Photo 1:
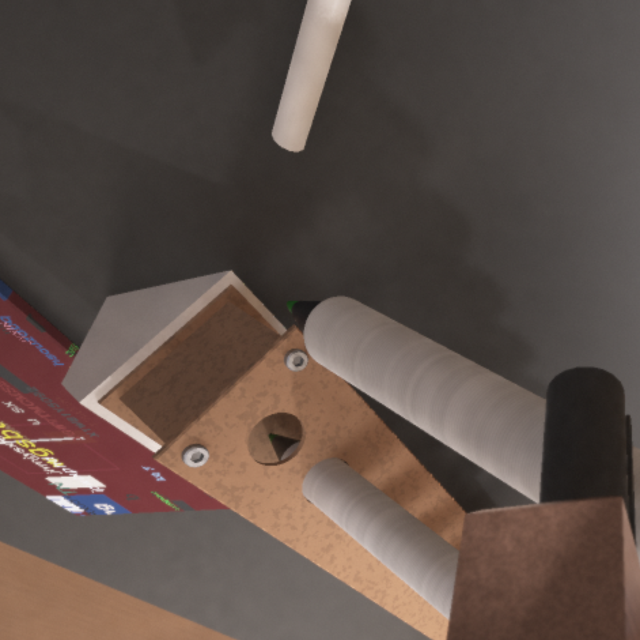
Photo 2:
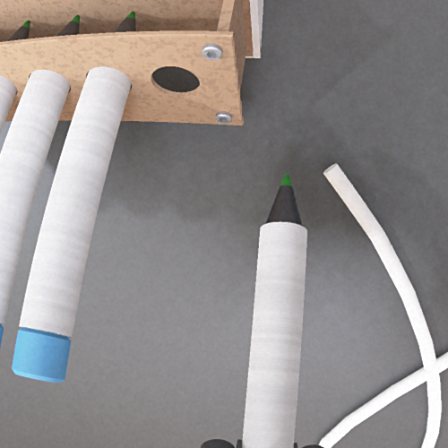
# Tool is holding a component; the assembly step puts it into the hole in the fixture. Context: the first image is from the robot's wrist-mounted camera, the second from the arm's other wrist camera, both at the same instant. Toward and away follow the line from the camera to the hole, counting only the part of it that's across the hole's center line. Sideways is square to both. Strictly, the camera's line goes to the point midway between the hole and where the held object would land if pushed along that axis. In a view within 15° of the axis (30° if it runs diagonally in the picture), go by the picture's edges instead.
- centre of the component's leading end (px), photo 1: (289, 304)
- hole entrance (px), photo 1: (277, 439)
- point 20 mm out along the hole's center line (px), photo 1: (322, 476)
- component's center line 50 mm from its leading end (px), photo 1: (450, 397)
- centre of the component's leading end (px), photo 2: (286, 174)
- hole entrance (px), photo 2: (175, 81)
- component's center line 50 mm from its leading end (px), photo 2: (275, 345)
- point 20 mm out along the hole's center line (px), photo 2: (161, 141)
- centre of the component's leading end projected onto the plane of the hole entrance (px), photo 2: (290, 128)
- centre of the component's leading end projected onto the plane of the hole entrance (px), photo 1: (248, 278)
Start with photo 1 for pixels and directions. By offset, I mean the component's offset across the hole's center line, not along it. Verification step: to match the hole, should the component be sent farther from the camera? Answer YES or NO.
YES
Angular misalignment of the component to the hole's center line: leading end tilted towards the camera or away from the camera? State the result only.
away
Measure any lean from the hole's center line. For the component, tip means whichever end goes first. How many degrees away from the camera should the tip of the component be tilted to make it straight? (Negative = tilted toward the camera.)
-2°
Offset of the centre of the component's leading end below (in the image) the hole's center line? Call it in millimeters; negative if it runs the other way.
-25.1
